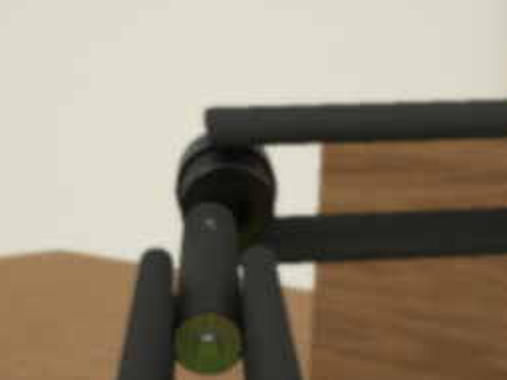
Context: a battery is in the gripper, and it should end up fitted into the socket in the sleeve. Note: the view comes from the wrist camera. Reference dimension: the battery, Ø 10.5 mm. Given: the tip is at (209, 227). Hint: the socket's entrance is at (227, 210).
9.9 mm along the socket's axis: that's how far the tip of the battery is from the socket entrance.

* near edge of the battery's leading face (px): (208, 203)
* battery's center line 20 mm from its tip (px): (208, 270)
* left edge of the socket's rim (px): (201, 211)
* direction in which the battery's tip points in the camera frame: [-0.01, -0.27, 0.96]
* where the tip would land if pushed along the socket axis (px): (209, 209)
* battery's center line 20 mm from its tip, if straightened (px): (209, 270)
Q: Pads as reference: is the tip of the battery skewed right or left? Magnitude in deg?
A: 1 degree right
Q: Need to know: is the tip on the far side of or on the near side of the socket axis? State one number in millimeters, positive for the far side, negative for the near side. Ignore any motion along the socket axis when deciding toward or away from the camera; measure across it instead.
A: -0.4
